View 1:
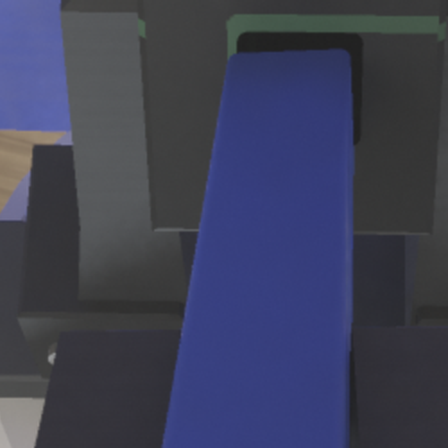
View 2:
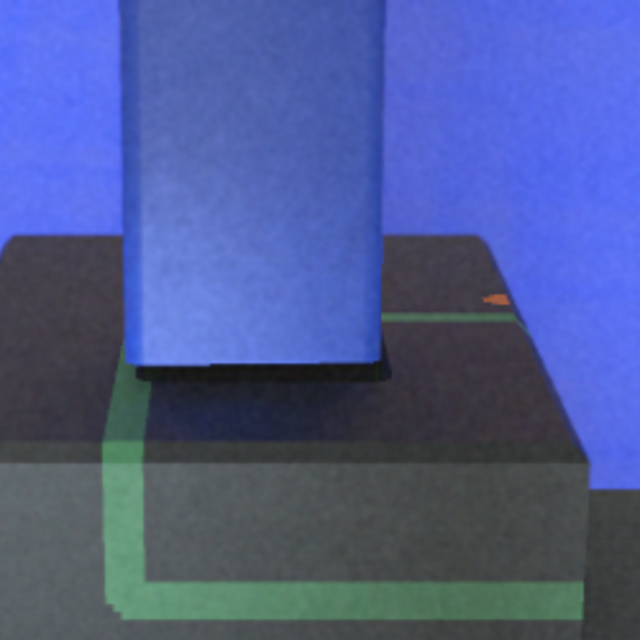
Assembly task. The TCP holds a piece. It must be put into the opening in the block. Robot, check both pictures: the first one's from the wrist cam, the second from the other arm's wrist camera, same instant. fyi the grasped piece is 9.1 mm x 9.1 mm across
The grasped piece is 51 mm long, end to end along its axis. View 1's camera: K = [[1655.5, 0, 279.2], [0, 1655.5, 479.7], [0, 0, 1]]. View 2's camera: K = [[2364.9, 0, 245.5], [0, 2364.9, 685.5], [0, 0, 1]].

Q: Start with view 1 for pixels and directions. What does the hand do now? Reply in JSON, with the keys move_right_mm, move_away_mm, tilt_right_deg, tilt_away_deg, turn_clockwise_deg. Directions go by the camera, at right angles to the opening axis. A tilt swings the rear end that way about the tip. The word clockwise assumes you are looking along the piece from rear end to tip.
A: {"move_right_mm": 0.5, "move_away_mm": -1.3, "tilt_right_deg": 0, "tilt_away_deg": 4, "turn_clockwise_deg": 3}

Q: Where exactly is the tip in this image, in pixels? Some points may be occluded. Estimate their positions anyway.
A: x=291, y=109

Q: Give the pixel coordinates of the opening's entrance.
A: x=299, y=90

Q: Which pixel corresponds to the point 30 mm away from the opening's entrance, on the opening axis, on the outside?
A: x=285, y=318

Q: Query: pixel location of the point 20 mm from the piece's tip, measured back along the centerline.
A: x=280, y=235

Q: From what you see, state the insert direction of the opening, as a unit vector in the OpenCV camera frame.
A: [0.04, -0.65, 0.76]

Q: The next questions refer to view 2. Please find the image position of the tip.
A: x=247, y=341

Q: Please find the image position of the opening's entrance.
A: x=263, y=350

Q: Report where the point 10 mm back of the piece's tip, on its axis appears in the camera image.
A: x=246, y=63

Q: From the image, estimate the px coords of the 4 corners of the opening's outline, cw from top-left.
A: x=144, y=321, x=380, y=321, x=393, y=382, x=133, y=382

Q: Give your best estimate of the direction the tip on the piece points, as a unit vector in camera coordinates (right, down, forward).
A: [0.00, 0.95, 0.31]

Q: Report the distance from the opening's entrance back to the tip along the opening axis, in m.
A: 0.0007

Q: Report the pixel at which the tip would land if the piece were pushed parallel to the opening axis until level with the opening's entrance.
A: x=247, y=358

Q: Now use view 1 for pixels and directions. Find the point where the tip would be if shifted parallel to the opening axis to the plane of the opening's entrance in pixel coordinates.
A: x=291, y=105
